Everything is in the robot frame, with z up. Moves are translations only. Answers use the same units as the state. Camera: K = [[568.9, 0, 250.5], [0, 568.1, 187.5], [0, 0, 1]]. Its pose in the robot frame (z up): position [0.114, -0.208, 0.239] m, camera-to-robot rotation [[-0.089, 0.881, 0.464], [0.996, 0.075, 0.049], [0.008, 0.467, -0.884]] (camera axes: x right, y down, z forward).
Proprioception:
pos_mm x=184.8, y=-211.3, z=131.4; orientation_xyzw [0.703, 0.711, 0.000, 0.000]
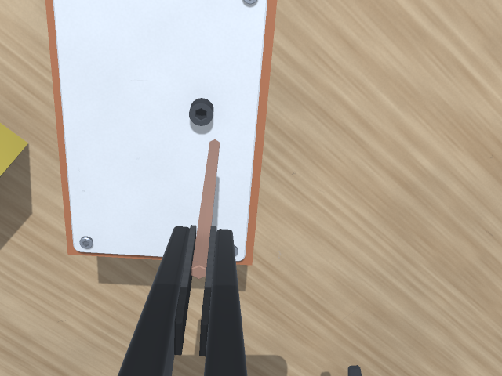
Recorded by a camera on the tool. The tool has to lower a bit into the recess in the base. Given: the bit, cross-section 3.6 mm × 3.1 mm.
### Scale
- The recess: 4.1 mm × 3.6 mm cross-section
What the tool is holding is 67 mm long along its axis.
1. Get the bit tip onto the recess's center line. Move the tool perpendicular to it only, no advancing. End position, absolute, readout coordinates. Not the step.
x=182.5, y=-216.9, z=131.4
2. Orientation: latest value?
[0.703, 0.711, 0.000, 0.000]
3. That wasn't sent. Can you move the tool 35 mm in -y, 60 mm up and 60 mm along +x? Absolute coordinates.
x=244.8, y=-246.3, z=191.4
